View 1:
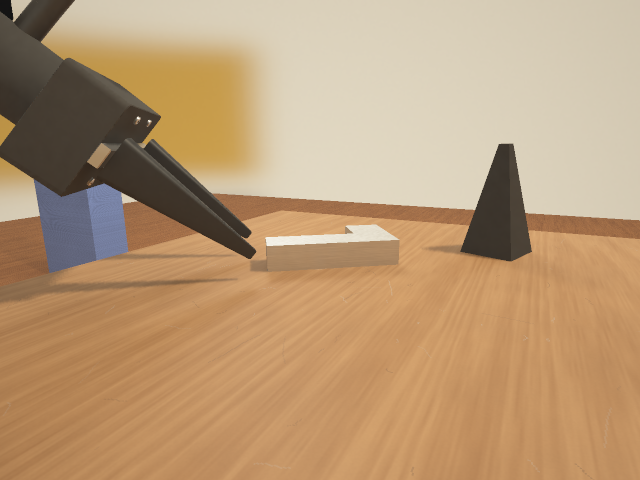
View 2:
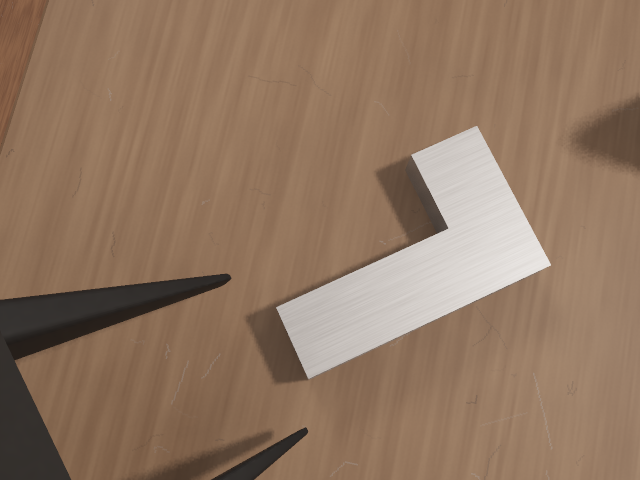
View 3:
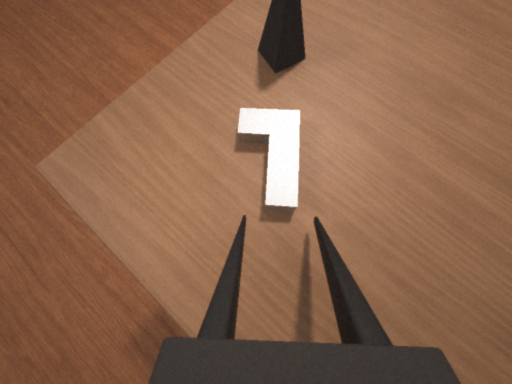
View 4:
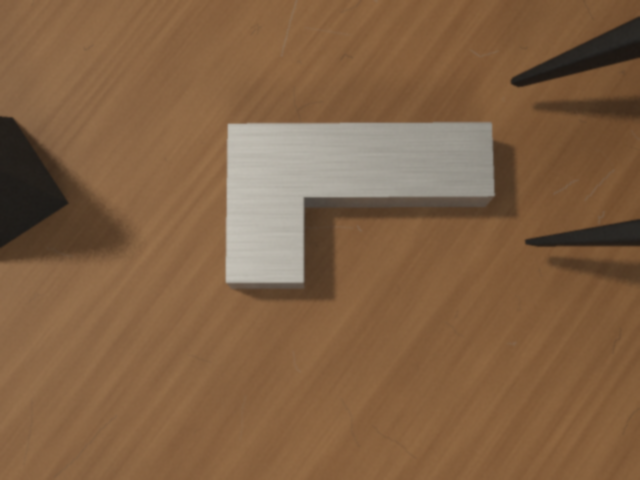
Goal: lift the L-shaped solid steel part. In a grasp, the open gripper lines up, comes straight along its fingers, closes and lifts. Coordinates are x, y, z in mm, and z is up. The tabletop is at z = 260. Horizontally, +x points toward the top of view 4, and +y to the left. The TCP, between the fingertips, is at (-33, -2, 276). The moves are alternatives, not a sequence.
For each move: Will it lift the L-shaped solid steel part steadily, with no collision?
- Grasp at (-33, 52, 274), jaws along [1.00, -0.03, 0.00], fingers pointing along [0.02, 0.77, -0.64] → Yes
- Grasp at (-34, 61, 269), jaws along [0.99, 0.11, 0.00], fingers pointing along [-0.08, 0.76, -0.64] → Yes
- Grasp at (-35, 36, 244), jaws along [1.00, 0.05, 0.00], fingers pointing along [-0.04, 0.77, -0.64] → No
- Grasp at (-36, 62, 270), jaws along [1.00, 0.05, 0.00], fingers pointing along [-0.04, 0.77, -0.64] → Yes
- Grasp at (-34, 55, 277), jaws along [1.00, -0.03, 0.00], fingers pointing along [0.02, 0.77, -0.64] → Yes
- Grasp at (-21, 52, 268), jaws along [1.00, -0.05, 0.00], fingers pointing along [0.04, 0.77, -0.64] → Yes
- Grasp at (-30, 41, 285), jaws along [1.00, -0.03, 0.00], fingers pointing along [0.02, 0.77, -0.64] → No
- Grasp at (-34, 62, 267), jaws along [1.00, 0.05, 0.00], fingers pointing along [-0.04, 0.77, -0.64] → Yes
